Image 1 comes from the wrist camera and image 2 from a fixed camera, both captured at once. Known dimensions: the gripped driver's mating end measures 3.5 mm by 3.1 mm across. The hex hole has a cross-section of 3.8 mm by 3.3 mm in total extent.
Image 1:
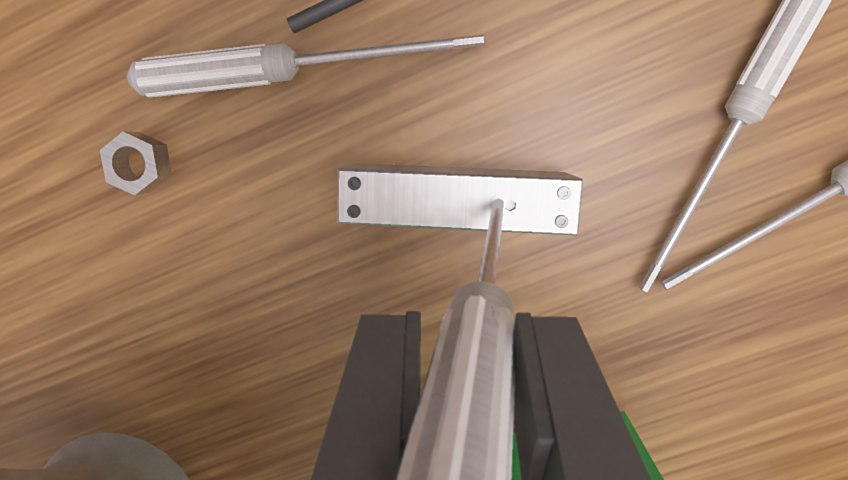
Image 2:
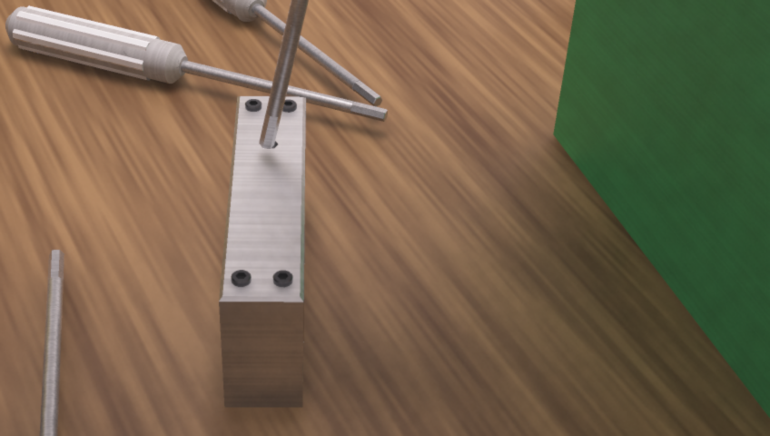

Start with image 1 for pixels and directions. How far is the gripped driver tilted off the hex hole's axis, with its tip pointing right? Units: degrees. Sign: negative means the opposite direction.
6

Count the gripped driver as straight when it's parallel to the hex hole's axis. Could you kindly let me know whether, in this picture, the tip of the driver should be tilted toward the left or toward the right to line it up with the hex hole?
The tip should be tilted toward the left.

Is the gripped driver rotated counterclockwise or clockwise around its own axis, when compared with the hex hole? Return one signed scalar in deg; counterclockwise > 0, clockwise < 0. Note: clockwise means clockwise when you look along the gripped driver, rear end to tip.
1

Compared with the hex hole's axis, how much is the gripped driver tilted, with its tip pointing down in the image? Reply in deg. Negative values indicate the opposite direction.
-11

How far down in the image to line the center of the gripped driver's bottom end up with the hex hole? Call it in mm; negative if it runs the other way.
0.9

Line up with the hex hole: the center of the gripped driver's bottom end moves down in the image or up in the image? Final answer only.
down

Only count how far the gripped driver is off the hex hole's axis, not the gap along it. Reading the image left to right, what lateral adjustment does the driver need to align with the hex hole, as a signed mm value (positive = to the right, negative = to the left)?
+3.7 mm
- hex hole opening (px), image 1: (510, 205)
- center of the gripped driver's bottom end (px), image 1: (498, 203)
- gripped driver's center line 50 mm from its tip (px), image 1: (487, 274)
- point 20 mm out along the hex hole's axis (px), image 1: (516, 215)
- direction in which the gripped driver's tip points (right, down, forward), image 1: [0.17, -0.36, 0.92]
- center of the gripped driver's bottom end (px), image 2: (266, 144)
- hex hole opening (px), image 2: (270, 144)
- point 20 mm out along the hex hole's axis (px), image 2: (269, 71)
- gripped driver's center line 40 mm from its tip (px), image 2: (299, 2)
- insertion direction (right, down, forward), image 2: [-0.04, 0.77, 0.64]
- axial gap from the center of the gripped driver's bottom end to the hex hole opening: 2.5 mm
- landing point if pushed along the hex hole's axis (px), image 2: (266, 153)
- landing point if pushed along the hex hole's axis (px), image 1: (498, 202)

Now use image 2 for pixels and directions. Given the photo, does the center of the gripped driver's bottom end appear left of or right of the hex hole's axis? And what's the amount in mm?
left, 0.9 mm
